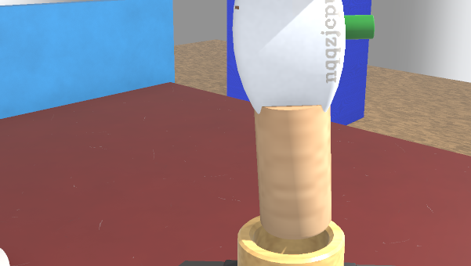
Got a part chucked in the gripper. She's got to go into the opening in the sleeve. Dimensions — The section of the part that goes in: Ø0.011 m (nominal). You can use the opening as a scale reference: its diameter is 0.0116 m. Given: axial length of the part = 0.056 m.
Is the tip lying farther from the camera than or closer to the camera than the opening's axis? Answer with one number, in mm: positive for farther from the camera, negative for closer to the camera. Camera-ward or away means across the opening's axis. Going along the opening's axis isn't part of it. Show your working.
Tip at (296, 220), opening at (291, 232)
Gap along the axis ≈ 1.1 mm
Pushed straight in, it lands at (295, 227)
Its miss has a component of 6.0 px farther from the camera
Scale that way ≈ 3.05 px/mm
Offset = 6.0 / 3.05 = 2.0 mm
Answer: +2.0

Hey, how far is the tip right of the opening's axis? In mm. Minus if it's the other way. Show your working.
Tip at (296, 220), opening at (291, 232)
Gap along the axis ≈ 1.1 mm
Pushed straight in, it lands at (295, 227)
Its miss has a component of 4.0 px right
Scale that way ≈ 6.5 px/mm
Offset = 4.0 / 6.5 = 0.6 mm
Answer: +0.6

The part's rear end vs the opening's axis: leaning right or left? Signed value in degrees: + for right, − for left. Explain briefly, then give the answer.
Tip at (296, 220)
30 mm back along its center line: (289, 29)
If it were straight, that would be at (302, 26)
The difference has a component of 13.0 px left
At about 7.11 px/mm, that's 13.0 / 7.11 = 1.8 mm
Its rear end leans asin(1.8 / 30) = 3° that way, so its tip points right
Answer: -3

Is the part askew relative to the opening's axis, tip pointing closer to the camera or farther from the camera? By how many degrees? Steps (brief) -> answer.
If it were straight, the part would be seen about 64° from end-on
It's seen about 59° from end-on
Its rear end leans 64 - 59 = 5° closer to the camera, so its tip points farther from the camera
Answer: farther, 5°
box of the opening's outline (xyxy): [253, 216, 329, 252]
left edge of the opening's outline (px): (253, 231)
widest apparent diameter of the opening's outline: 76 px
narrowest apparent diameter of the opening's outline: 36 px
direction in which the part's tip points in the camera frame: [0.02, 0.95, 0.30]
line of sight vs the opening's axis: 63°
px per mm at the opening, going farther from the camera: 3.1
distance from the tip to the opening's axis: 2.0 mm
